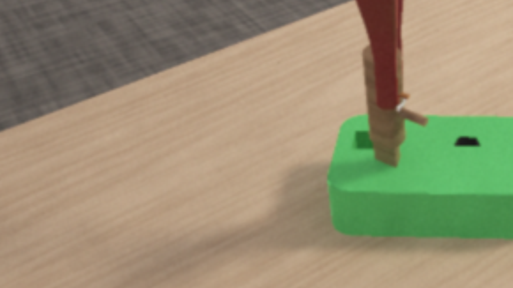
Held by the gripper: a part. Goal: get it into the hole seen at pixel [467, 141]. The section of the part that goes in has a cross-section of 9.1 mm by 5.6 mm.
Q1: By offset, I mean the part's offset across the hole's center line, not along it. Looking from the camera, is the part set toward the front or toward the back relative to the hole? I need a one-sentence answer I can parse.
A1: It is set toward the front.
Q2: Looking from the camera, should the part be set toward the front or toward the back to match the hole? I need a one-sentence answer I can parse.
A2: It should be set toward the back.
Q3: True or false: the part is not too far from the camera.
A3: True
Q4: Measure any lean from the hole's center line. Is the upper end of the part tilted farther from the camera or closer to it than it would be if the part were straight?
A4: closer
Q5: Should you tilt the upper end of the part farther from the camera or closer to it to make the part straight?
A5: farther
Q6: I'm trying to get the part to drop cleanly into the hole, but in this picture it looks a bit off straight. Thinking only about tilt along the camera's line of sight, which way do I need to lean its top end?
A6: Away from the camera
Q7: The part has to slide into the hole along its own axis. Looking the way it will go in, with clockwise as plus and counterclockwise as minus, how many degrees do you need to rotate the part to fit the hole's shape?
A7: -27°
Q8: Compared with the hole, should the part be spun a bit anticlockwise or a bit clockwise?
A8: anticlockwise
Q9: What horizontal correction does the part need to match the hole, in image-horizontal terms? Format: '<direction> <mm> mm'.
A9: right 27 mm
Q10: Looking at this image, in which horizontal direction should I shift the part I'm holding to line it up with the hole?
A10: To the right.
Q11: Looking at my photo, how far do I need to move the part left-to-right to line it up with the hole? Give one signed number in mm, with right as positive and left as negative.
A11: +27 mm
